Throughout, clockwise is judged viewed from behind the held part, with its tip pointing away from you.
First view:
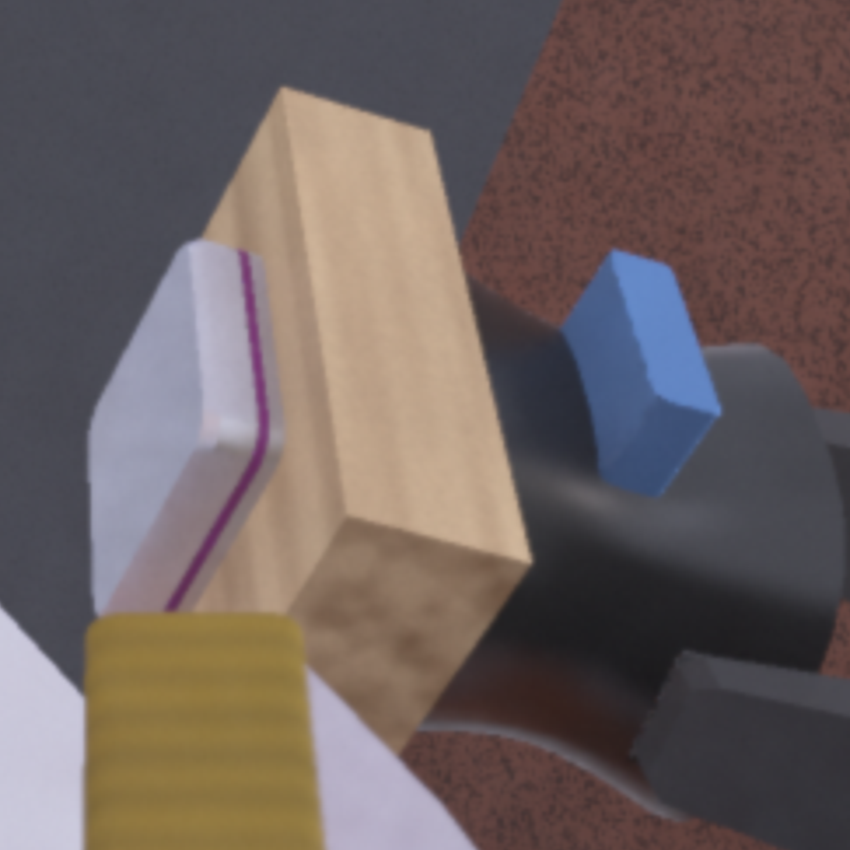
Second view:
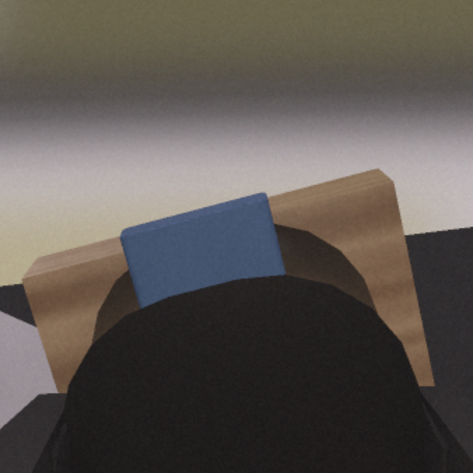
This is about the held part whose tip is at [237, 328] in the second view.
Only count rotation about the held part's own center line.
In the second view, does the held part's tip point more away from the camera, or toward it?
away

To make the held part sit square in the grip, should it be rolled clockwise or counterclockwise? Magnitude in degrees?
clockwise, 13°

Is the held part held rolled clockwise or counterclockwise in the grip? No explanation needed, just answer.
counterclockwise
